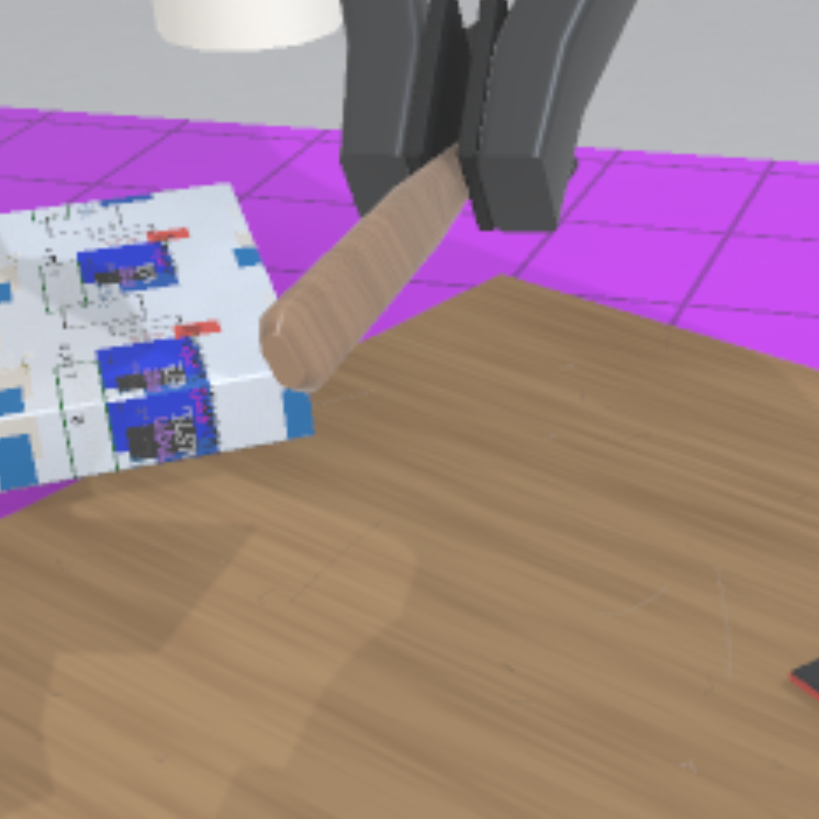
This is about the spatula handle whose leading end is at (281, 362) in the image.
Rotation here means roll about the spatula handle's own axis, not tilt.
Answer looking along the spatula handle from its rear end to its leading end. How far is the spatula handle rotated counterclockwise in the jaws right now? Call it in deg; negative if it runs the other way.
-25
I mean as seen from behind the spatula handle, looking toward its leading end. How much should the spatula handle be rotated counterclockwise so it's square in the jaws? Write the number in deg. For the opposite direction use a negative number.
25
